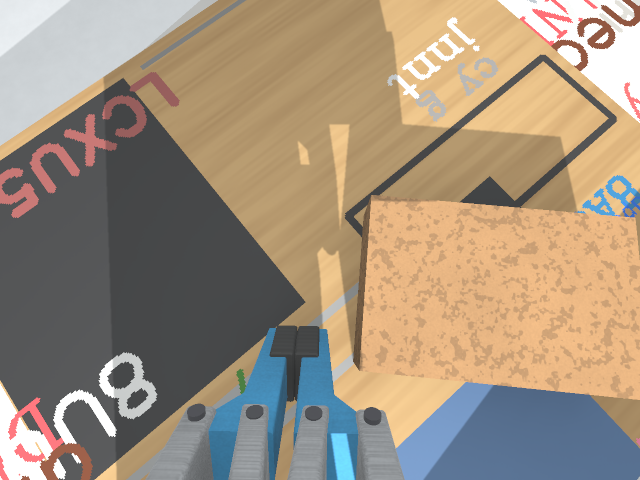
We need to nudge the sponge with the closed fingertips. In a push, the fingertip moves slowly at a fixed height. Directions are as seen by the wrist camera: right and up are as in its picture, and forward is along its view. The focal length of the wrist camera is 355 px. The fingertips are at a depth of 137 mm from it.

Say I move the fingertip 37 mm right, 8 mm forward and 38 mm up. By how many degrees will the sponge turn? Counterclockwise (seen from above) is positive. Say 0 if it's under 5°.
-15
